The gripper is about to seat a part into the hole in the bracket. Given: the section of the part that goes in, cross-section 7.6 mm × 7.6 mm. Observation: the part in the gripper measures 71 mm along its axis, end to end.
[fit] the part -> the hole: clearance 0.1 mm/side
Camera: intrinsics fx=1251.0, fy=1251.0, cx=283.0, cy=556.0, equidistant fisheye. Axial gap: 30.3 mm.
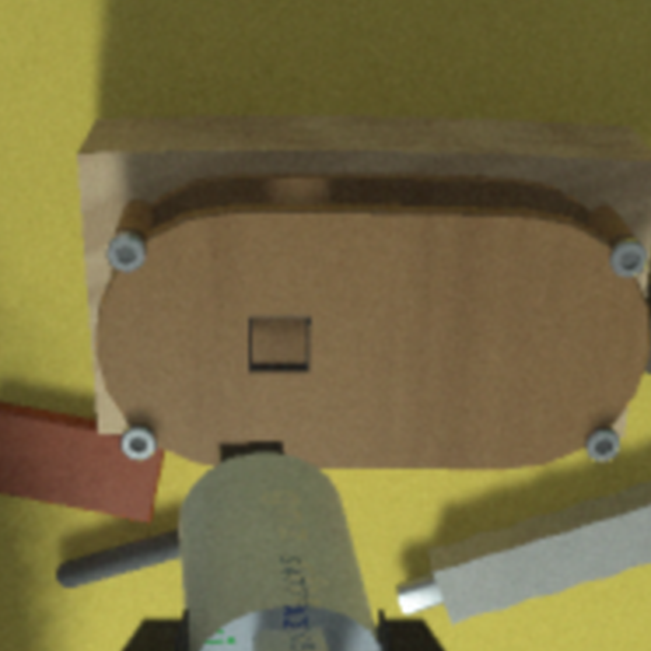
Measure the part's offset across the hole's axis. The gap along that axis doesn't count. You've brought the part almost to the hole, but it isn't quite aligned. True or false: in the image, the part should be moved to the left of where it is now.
False
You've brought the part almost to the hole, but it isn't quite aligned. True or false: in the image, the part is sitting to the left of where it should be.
True
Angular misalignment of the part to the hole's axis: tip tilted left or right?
Left
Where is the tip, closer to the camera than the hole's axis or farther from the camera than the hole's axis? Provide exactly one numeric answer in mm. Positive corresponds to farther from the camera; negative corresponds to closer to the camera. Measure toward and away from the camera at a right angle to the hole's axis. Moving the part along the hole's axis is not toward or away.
2.1
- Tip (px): x=250, y=467
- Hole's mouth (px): x=279, y=344
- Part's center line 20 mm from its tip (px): x=266, y=563
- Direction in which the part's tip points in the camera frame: [-0.11, -0.58, 0.81]
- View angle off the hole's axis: 25°
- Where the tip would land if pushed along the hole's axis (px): x=255, y=357
